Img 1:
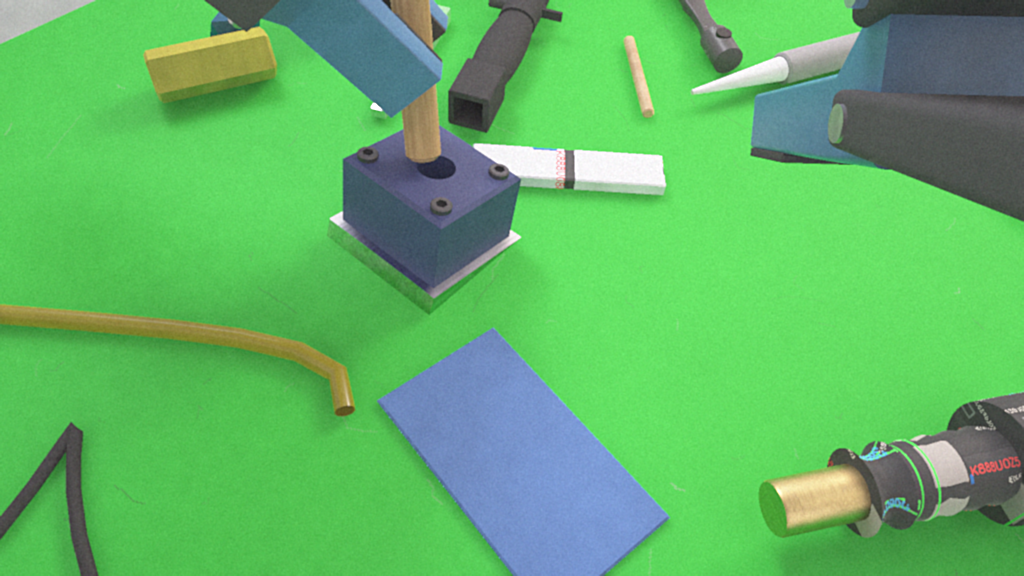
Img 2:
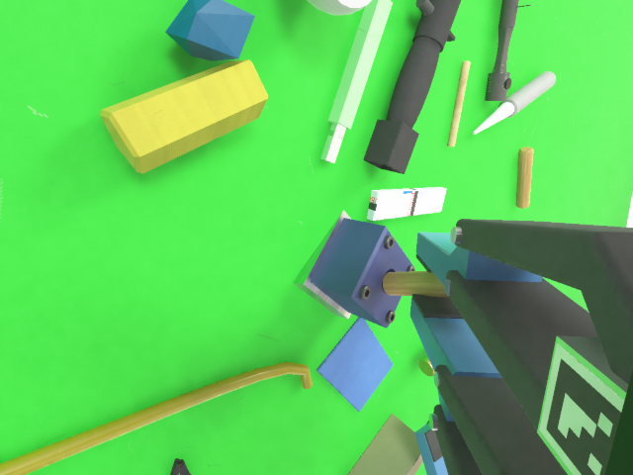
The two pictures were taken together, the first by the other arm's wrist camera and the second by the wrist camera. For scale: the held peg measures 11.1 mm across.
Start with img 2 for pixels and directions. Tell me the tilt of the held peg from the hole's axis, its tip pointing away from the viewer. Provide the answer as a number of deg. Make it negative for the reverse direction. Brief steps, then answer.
If it were straight, the held peg would be seen about 62° from end-on
It's seen about 45° from end-on
Its rear end leans 62 - 45 = 17° toward the viewer, so its tip points away from the viewer
Answer: 17
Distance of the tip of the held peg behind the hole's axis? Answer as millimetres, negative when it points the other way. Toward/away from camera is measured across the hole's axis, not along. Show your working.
Img 2: tip at (388, 283), hole at (389, 281)
Img 1: tip at (423, 158), hole at (436, 166)
Let g be the gap along the axis, d the offset away from img 2's camera, and s the offset downward in img 2
s ≈ 1.3 mm
In img 2 it looks 0.1 mm out along the axis: 0.88 g + 0.47 d = 0.1
In img 1 it looks -4.2 mm across the axis (right is positive): 0.92 d - 0.4 s = -4.2
Solving: g = 2.2 mm, d = -4.0 mm
Answer: -4.0
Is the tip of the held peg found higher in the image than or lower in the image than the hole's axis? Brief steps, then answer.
Tip at (388, 283), hole at (389, 281)
Gap along the axis ≈ 2.3 mm
Pushed straight in, it lands at (384, 282)
Its miss has a component of 2.6 px toward the bottom of the picture
Scale that way ≈ 2.02 px/mm
Offset = 2.6 / 2.02 = 1.3 mm
Answer: Lower
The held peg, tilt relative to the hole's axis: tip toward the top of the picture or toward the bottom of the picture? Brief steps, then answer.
Tip at (388, 283)
20 mm back along its center line: (421, 283)
If it were straight, that would be at (426, 295)
The difference has a component of 10.0 px toward the top of the picture
At about 2.25 px/mm, that's 10.0 / 2.25 = 4.4 mm
Its rear end leans asin(4.4 / 20) = 13° that way, so its tip points toward the bottom of the picture
Answer: Down
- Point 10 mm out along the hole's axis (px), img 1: (439, 141)
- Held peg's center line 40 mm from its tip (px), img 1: (412, 26)
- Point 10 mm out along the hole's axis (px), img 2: (406, 286)
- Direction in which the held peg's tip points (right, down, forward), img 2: [-0.56, 0.12, 0.82]
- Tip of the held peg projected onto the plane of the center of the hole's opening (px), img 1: (423, 164)
